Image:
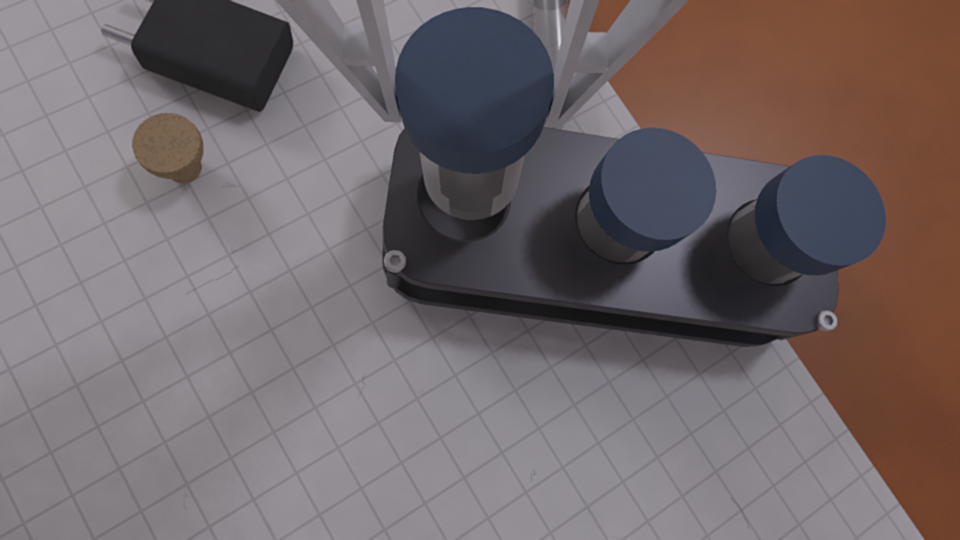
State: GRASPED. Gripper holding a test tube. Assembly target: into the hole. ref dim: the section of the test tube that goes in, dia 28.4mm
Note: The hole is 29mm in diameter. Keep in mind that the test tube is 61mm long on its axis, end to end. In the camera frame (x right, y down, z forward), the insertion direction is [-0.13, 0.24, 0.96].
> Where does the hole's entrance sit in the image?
(464, 196)
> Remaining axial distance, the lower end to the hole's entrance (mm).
19 mm
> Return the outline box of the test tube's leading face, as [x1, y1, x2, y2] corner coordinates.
[428, 135, 513, 216]
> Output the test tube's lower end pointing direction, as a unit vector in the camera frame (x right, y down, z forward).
[-0.02, 0.21, 0.98]
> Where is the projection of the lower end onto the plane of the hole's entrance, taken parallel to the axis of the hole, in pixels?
(464, 196)
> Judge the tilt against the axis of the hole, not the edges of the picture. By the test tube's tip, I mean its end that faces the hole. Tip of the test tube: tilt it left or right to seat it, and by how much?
Left by 5°
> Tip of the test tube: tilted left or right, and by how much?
Right by 5°
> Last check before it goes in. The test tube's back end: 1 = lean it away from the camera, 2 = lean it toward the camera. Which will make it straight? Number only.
1
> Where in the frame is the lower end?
(471, 175)
